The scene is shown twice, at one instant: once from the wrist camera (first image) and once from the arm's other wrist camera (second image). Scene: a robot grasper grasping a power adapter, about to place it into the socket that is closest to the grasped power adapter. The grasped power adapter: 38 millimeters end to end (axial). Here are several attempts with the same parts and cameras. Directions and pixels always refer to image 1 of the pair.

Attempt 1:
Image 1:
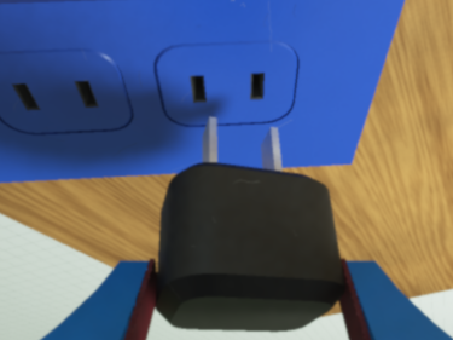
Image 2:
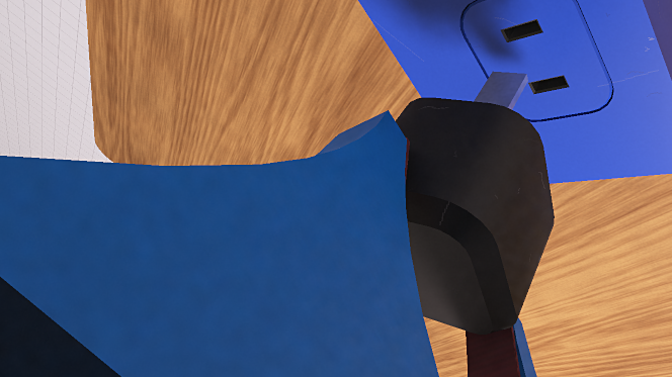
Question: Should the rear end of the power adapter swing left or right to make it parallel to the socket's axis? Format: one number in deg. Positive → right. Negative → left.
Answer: 1
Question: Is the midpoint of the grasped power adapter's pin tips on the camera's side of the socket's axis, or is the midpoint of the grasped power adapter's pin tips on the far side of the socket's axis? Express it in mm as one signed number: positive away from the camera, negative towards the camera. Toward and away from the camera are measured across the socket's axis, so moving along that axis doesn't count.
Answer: 1.3
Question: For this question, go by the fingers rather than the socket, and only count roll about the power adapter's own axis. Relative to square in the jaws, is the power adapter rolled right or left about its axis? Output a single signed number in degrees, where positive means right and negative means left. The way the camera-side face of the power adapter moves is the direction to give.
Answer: 17
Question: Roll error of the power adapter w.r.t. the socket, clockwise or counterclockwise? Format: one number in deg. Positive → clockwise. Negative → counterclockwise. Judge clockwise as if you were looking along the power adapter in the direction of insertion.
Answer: 17
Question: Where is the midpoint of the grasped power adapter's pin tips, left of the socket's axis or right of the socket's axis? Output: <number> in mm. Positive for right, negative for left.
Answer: 1.9
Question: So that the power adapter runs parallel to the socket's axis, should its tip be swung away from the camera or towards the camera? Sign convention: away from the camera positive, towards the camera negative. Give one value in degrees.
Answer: 2
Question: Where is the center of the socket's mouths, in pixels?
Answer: (227, 88)
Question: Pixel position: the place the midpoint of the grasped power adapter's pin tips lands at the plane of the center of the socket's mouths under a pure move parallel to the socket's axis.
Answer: (236, 92)
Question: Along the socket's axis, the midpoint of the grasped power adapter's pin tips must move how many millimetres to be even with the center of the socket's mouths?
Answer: 11.1 mm

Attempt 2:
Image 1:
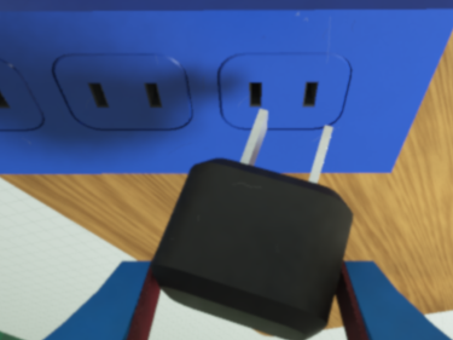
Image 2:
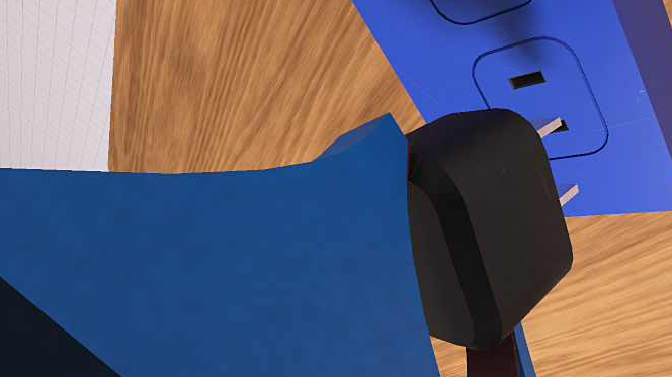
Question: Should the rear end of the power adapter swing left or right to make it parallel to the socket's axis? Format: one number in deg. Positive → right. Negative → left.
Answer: 19
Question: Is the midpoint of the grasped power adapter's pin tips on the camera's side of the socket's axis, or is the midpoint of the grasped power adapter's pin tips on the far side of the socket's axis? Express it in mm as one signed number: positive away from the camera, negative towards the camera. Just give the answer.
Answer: -8.0
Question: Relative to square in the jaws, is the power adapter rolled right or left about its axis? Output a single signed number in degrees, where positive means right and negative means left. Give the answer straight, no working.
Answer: -2
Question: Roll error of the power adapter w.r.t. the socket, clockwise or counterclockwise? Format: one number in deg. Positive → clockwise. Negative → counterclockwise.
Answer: 0
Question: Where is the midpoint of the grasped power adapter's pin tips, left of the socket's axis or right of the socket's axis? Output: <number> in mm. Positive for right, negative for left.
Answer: 2.2
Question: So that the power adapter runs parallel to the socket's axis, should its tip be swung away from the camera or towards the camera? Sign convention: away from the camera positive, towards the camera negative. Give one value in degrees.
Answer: 9
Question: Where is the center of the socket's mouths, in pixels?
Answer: (282, 94)
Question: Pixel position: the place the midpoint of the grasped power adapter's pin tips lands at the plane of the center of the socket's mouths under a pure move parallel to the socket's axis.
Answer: (290, 66)
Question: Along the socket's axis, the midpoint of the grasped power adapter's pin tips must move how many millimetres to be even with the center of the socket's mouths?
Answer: 17.1 mm

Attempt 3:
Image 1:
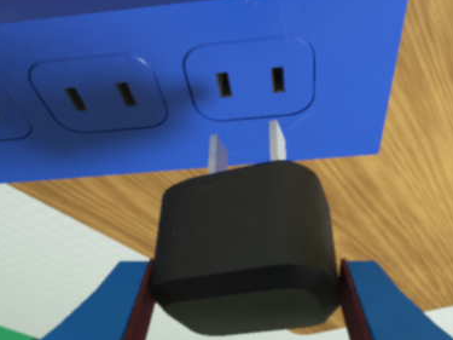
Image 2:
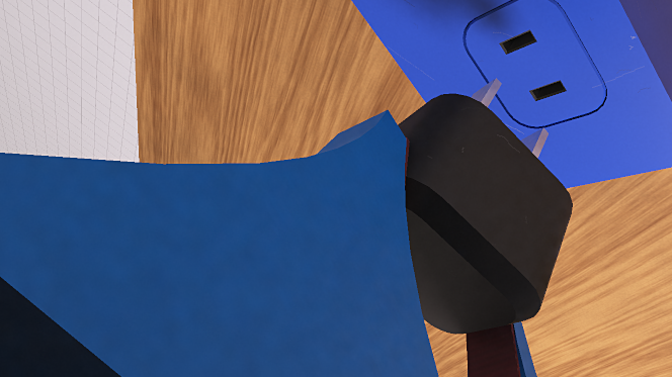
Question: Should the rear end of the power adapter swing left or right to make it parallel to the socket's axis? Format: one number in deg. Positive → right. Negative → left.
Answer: 0
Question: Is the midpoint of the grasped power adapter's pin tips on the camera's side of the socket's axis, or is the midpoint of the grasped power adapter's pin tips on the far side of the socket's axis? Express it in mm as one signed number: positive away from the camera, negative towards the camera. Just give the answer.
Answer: -1.4
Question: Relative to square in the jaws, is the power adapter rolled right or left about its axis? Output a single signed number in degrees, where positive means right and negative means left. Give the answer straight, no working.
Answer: -19
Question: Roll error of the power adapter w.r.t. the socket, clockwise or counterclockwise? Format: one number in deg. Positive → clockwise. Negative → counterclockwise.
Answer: -12
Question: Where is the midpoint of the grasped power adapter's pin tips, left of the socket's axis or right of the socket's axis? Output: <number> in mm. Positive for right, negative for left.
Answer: -0.8
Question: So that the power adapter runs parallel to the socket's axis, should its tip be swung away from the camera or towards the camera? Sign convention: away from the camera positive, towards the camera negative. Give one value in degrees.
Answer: 1
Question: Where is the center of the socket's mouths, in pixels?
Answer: (250, 82)
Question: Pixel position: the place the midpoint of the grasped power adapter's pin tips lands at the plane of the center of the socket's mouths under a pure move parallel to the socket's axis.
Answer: (247, 78)
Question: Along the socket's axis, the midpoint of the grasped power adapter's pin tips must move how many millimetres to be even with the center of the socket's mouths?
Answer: 18.0 mm

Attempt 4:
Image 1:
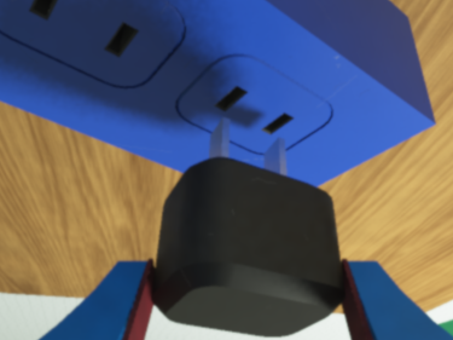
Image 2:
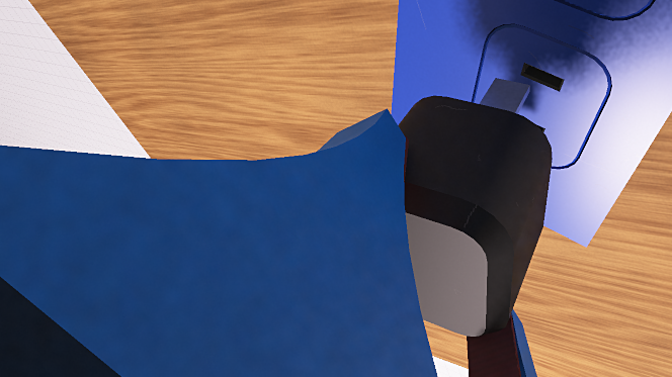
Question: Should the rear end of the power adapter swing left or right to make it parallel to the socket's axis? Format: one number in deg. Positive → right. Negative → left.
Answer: 0
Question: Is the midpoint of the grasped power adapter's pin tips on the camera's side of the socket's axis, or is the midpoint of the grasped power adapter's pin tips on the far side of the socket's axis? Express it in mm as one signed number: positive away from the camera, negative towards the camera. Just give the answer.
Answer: 2.0
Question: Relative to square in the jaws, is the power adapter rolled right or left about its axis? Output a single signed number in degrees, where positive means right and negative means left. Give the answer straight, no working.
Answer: 28
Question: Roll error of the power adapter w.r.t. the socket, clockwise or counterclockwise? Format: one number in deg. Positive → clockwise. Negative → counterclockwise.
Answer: -11
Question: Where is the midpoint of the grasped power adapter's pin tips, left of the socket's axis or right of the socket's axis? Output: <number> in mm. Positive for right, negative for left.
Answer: -1.5
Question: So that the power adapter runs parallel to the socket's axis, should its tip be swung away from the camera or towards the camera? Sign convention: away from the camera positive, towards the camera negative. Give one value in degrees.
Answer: -5
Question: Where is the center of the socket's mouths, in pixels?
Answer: (254, 112)
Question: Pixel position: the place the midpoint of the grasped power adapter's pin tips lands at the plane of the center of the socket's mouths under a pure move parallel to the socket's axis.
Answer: (247, 118)
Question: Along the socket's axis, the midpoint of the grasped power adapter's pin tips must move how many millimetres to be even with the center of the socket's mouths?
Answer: 4.8 mm

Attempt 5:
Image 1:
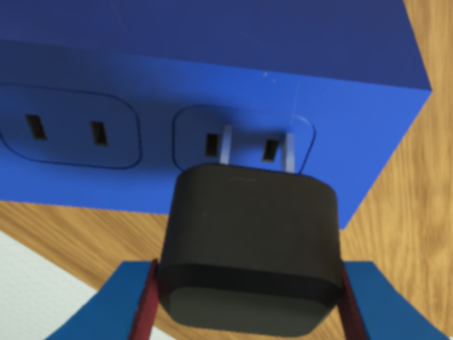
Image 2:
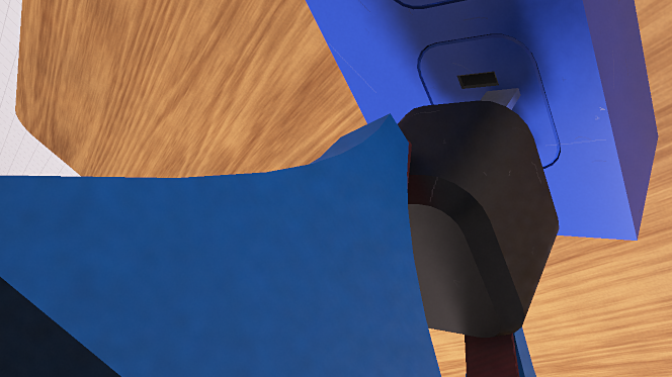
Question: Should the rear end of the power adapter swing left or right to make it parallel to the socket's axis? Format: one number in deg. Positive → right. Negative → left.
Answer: 3
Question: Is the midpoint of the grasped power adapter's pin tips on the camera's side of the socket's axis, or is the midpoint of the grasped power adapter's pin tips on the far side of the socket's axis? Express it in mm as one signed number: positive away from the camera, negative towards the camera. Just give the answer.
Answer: -4.1
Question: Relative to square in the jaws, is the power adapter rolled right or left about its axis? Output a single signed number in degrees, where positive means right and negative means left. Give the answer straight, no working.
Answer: 7
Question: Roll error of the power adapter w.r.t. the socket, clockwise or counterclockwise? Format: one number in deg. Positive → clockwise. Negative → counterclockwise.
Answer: -1
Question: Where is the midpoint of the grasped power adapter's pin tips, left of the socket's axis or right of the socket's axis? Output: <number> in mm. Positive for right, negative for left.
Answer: 3.5
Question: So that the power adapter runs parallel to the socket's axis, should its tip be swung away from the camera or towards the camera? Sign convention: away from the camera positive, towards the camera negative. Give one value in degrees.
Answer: -1
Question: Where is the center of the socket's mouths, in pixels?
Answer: (241, 148)
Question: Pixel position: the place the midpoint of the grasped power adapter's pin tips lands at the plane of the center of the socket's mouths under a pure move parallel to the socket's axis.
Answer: (257, 136)
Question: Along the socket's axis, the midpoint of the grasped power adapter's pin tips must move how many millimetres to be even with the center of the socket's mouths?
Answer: 0.5 mm

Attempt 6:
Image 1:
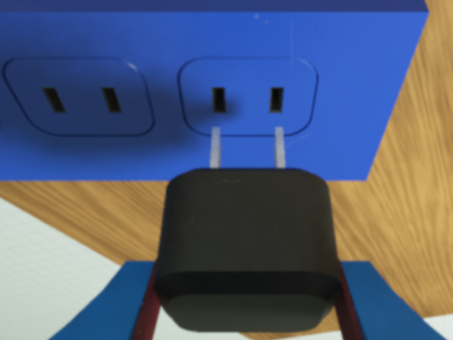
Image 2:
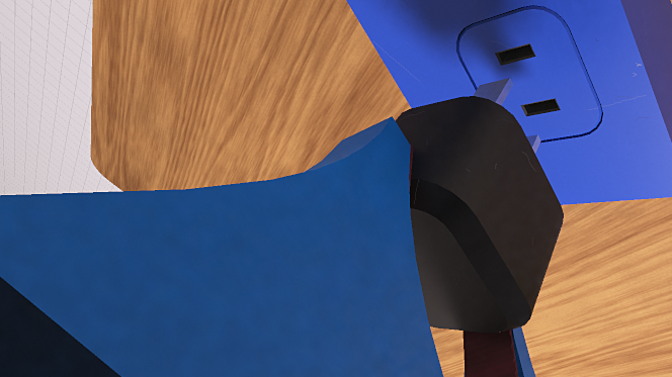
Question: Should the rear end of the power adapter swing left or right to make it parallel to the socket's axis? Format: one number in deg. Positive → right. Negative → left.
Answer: 0
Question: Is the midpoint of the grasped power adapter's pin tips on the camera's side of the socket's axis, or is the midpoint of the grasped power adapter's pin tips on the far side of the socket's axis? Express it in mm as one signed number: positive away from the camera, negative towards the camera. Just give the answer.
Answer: 0.0
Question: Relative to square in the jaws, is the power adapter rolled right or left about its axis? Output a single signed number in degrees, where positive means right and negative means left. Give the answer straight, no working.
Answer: 0
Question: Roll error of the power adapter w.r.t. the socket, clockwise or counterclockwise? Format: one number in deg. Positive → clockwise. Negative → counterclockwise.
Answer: 0
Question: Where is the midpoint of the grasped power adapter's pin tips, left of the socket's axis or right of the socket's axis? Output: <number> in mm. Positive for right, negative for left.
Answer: 0.0
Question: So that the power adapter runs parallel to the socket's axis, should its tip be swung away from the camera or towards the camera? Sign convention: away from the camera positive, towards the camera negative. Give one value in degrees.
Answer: 0
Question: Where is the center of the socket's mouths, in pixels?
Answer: (247, 100)
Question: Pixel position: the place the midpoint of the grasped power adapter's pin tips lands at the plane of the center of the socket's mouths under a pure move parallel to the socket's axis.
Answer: (247, 100)
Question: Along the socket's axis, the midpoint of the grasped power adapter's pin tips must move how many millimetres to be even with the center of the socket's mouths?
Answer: 10.4 mm
